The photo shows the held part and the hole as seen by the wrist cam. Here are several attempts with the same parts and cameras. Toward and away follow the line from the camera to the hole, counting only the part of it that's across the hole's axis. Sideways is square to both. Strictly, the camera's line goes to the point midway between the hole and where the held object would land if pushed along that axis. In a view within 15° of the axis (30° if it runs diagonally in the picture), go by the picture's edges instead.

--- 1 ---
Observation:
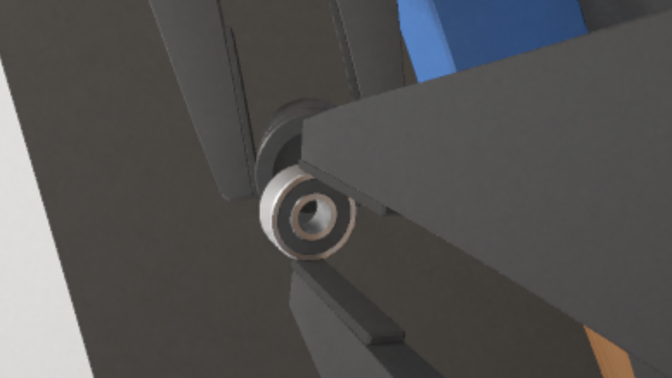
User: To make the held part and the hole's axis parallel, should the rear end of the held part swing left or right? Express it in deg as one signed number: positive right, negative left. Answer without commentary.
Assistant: -15.1

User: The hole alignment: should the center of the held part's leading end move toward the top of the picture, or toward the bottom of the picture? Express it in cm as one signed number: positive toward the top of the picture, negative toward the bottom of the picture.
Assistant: +0.4

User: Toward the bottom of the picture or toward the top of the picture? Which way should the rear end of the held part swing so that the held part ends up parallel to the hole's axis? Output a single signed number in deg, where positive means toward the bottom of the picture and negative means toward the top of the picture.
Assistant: -0.5

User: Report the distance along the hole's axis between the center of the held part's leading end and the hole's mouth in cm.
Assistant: Unclear when looking along the axis: probably 0.2 to 2 cm. A look from the side would help.

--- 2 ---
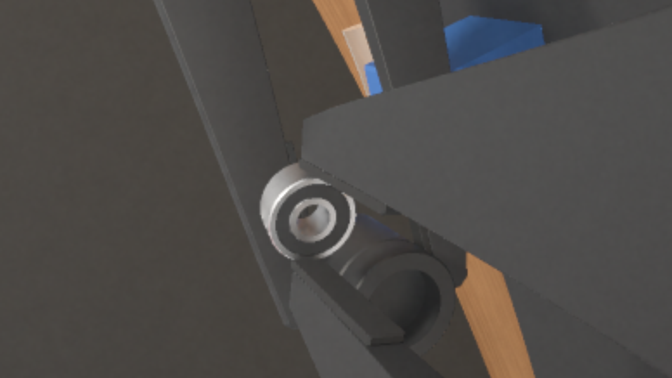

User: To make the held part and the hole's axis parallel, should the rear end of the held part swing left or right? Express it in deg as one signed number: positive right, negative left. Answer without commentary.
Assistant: +2.0

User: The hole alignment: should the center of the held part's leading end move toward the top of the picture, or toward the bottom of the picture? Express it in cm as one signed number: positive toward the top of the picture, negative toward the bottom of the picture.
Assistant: -2.3

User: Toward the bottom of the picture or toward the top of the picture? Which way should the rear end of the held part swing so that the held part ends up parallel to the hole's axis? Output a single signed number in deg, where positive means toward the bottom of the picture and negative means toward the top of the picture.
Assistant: -10.9

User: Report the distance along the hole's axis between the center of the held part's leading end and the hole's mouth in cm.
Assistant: 0.2 cm

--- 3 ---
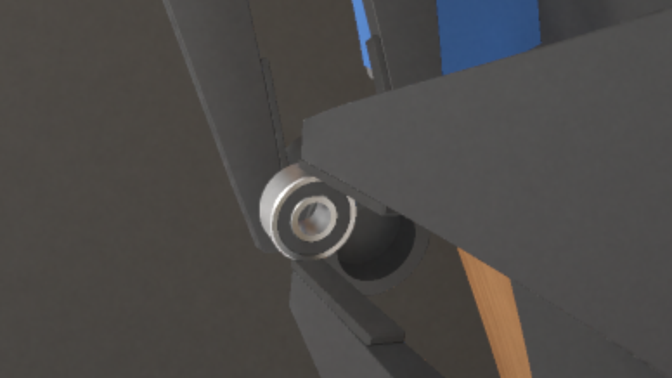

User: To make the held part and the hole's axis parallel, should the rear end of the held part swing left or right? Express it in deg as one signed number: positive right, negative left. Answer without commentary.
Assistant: -2.2

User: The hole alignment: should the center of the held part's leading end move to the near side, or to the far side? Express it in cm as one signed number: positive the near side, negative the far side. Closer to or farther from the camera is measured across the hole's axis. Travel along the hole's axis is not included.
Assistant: -1.8

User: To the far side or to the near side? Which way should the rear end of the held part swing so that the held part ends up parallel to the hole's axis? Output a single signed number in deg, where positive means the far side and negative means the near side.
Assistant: +2.5

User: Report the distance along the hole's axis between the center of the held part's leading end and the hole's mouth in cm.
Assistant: 0.1 cm

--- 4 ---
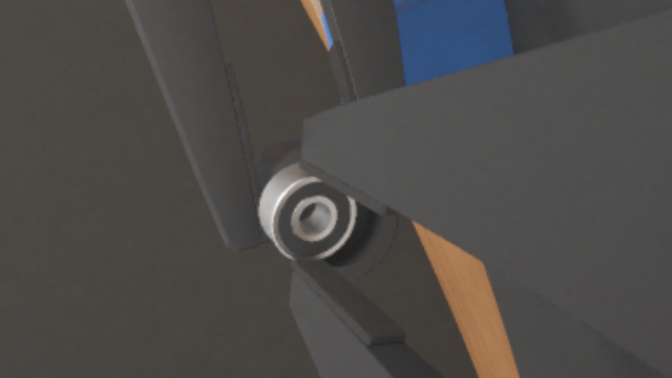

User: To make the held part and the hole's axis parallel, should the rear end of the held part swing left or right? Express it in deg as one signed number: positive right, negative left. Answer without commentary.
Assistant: -2.7

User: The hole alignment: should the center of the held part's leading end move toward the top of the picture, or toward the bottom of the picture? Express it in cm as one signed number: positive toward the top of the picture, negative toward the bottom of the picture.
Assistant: -0.6

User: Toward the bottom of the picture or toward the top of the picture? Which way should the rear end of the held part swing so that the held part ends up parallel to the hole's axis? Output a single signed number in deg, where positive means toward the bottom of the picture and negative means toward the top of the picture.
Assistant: -6.5

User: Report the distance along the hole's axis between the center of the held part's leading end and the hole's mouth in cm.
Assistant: 0.6 cm

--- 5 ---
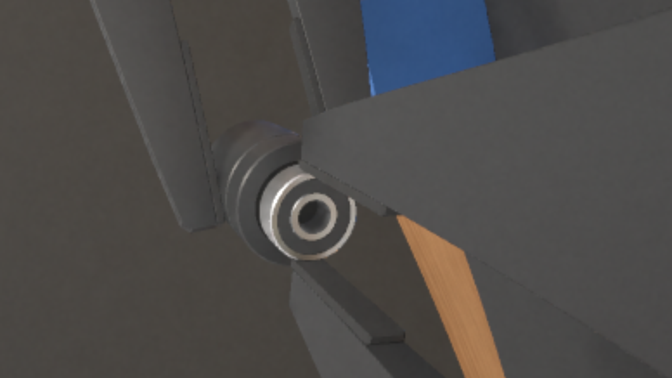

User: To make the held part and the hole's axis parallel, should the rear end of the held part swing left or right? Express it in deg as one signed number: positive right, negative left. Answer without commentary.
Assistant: 0.0

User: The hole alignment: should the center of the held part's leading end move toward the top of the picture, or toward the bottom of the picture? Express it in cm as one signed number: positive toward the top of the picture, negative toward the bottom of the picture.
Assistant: 0.0

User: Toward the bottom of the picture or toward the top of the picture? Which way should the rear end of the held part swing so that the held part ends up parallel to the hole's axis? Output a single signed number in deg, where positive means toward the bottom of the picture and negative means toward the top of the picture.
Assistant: 0.0

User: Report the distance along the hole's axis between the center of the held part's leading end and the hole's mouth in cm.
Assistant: 0.2 cm
